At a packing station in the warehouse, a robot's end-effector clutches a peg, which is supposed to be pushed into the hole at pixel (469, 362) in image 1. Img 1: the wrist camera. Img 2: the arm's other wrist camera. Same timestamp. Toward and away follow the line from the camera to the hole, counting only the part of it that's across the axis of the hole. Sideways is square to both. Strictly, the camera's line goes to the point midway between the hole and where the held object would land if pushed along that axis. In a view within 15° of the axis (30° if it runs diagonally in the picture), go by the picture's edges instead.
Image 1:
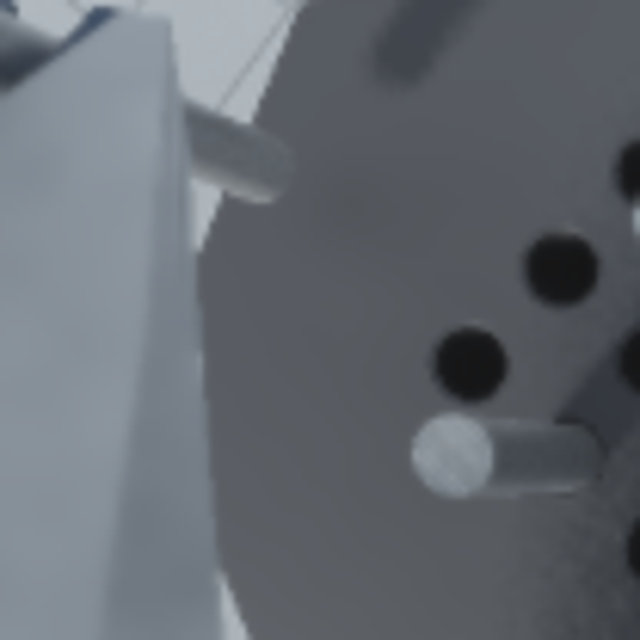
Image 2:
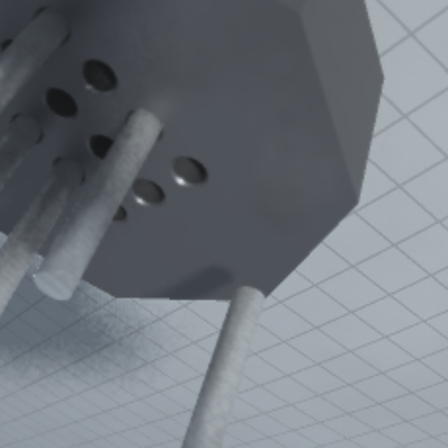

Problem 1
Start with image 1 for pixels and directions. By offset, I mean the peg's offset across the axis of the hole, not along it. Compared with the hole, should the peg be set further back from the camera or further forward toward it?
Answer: Further forward
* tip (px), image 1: (262, 168)
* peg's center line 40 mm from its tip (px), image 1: (24, 70)
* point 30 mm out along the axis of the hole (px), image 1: (346, 339)
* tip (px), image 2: (249, 296)
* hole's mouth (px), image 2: (188, 172)
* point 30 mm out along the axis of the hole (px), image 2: (115, 329)
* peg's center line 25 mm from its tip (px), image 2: (204, 437)
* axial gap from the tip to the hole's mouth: 10.1 mm
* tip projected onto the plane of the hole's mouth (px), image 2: (264, 249)
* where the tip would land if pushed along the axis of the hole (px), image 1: (306, 185)
